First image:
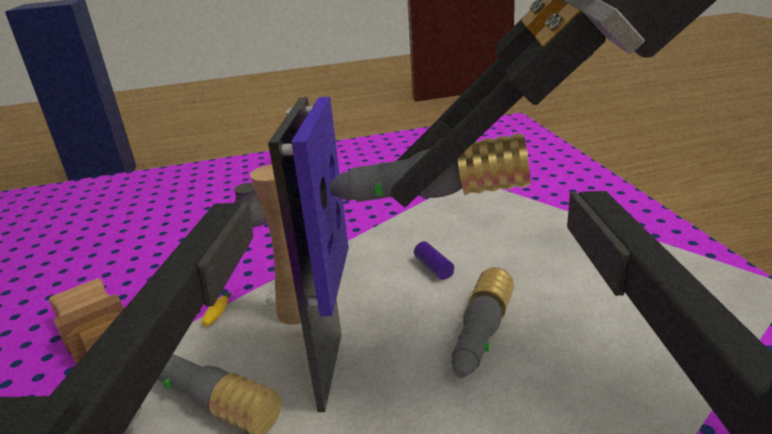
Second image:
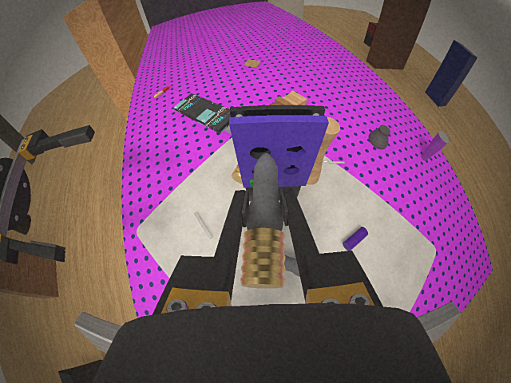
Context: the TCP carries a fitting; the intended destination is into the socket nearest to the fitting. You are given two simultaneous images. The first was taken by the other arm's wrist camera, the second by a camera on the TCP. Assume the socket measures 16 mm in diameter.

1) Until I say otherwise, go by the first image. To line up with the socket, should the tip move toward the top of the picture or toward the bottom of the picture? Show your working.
Tip at (331, 188), socket at (323, 193)
Gap along the axis ≈ 3.2 mm
Pushed straight in, it lands at (325, 188)
Its miss has a component of 4.7 px toward the top of the picture
Scale that way ≈ 2.08 px/mm
Offset = 4.7 / 2.08 = 2.3 mm
=> Down
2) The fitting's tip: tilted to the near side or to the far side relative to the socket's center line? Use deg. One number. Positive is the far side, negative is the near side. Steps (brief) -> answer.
If it were straight, the fitting would be seen about 79° from end-on
It's seen about 73° from end-on
Its back end leans 79 - 73 = 6° to the near side, so its tip points to the far side
=> +6
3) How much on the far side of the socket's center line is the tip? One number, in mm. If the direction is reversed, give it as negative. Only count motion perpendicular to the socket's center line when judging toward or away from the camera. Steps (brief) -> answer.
The first image: tip at (331, 188), socket at (323, 193)
The second image: tip at (266, 156), socket at (260, 153)
Let g be the gap along the axis, d the offset away from the first image's camera, and s the offset downward in the first image
s ≈ -2.3 mm
In the first image it looks 3.9 mm out along the axis: 0.98 g + 0.21 d = 3.9
In the second image it looks 4.5 mm across the axis (right is positive): 0.9 d - 0.43 s = 4.5
Solving: g = 3.1 mm, d = 3.9 mm
=> +3.9
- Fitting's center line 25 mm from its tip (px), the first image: (381, 181)
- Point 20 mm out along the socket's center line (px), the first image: (365, 192)
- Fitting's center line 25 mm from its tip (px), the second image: (265, 183)
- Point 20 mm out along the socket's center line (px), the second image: (260, 176)
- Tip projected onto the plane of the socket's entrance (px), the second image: (266, 152)
